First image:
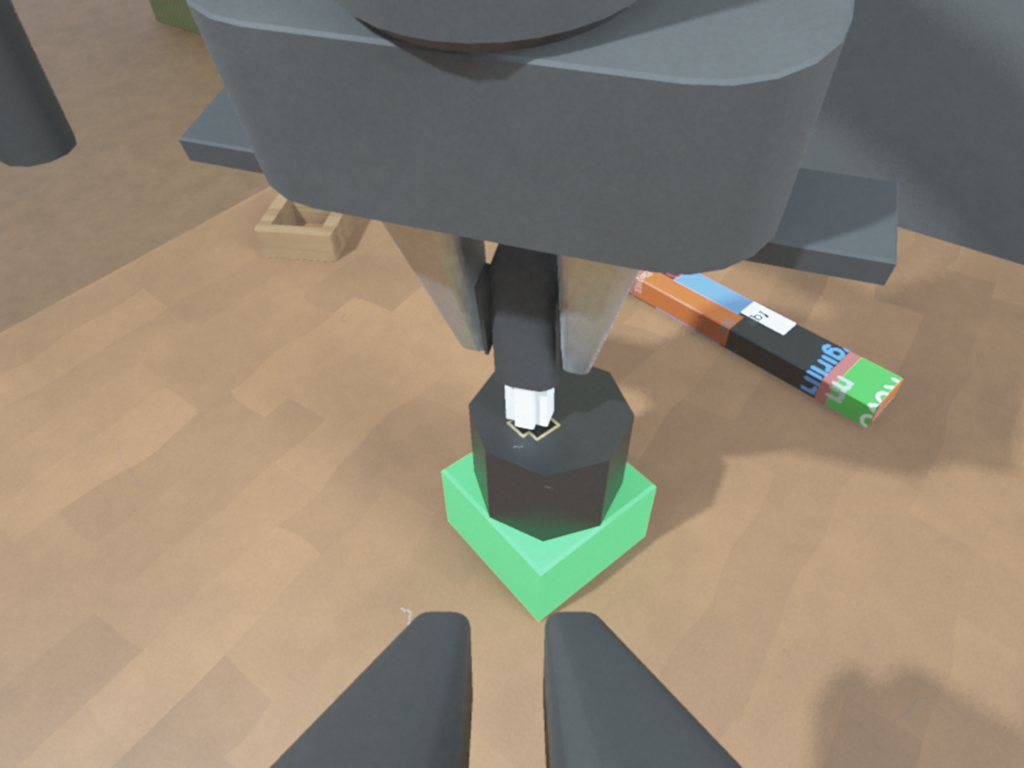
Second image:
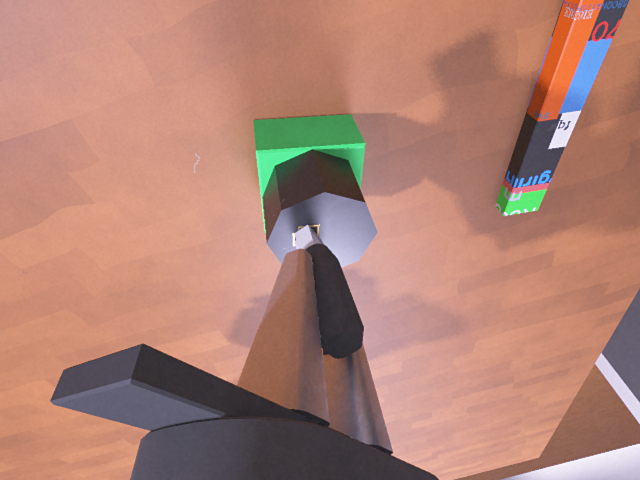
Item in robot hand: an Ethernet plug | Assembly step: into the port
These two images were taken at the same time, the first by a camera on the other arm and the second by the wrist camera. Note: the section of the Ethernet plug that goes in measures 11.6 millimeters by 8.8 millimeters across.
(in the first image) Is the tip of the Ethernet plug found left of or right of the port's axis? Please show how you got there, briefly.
Tip at [530, 414], port at [532, 418]
Gap along the axis ≈ 0.7 mm
Pushed straight in, it lands at [530, 416]
Its miss has a component of 2.4 px left
Scale that way ≈ 3.59 px/mm
Offset = 2.4 / 3.59 = 0.7 mm
=> Left

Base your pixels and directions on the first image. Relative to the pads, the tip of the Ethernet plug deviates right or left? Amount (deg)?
Right, 4°

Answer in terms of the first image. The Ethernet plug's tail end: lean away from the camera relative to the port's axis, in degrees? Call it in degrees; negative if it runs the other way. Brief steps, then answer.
If it were straight, the Ethernet plug would be seen about 42° from end-on
It's seen about 47° from end-on
Its tail end leans 47 - 42 = 5° away from the camera, so its tip points towards the camera
=> +5

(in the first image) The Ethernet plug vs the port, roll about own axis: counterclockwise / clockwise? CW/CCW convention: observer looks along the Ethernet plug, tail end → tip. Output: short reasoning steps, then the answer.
Across its tip, its midline runs from [510, 411] to [550, 418]
Matched to the port, that would run from [516, 404] to [544, 425]
So it's rolled about 33° counterclockwise
=> Counterclockwise

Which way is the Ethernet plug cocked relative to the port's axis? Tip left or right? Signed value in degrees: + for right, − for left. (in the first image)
+1

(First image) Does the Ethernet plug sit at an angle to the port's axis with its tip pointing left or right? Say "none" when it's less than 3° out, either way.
none

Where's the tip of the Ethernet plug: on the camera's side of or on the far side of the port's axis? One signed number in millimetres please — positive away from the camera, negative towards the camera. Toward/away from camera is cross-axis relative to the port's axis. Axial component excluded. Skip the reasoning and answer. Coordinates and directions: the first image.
+0.8
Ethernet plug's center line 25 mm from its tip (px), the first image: [528, 342]
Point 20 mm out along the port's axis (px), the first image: [533, 367]
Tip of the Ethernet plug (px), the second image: [308, 237]
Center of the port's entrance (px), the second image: [308, 238]
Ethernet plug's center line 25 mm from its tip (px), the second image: [321, 279]
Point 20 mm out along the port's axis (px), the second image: [316, 274]
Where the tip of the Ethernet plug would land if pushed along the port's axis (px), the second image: [308, 236]

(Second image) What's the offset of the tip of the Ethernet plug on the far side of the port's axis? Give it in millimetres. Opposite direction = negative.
-1.0

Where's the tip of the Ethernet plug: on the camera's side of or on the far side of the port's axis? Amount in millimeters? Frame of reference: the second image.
Camera's side, 1.0 mm
